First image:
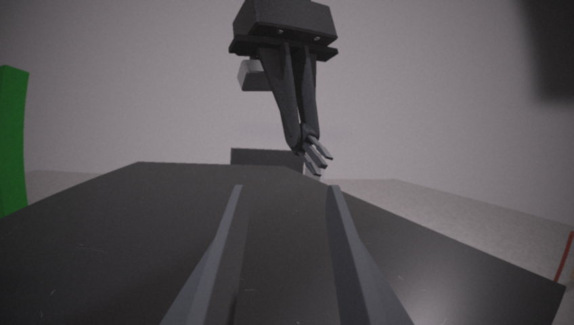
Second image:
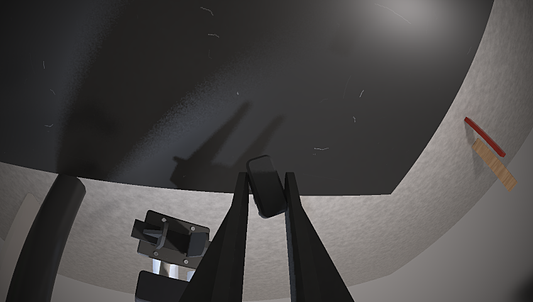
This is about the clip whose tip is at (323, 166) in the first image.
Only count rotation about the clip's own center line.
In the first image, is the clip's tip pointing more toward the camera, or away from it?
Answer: toward
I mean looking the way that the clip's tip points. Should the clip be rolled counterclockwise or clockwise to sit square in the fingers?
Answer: clockwise
